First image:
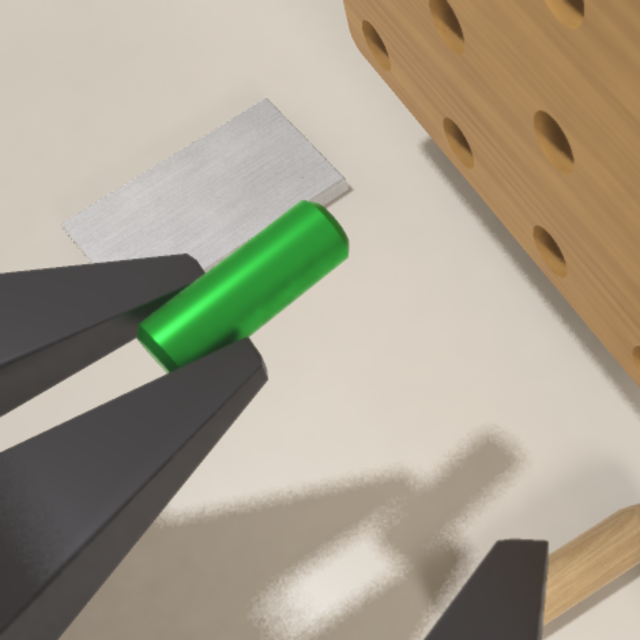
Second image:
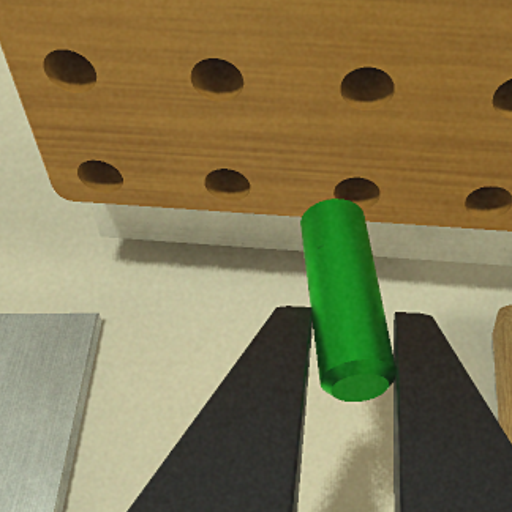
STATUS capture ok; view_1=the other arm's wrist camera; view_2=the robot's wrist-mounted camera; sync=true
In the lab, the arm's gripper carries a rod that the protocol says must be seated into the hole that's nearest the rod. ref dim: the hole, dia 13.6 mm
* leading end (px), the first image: (331, 224)
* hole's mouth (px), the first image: (553, 143)
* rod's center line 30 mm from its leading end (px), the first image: (199, 327)
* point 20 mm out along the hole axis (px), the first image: (467, 191)
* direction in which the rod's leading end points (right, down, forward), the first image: [0.70, -0.65, 0.30]
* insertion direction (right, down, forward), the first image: [0.81, -0.52, 0.25]
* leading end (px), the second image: (331, 214)
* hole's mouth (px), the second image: (367, 89)
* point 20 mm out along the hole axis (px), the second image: (365, 142)
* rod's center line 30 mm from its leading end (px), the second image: (352, 341)
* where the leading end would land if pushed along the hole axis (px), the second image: (341, 79)
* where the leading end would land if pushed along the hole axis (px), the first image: (534, 112)
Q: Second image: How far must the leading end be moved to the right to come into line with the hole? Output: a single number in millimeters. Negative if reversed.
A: 6.5
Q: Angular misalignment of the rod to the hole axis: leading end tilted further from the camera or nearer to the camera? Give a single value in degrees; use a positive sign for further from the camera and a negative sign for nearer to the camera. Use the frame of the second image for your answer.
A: -1
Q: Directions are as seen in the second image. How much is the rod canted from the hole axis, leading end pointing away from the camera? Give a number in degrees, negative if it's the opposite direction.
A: -1
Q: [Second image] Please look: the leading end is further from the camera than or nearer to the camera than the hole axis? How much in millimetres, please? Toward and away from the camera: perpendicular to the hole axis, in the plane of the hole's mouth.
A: nearer, 2.6 mm
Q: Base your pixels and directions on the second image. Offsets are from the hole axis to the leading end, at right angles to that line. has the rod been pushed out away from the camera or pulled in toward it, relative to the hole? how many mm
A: pulled in toward the camera, 2.6 mm
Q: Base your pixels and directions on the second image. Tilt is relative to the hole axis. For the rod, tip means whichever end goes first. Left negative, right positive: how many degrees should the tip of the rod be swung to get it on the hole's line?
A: 10°
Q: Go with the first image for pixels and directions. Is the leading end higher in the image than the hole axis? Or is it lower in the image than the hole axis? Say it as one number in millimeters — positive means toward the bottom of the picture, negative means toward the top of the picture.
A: -6.8
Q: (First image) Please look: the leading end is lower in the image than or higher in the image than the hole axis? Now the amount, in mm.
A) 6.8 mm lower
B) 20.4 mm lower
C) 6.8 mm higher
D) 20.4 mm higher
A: C
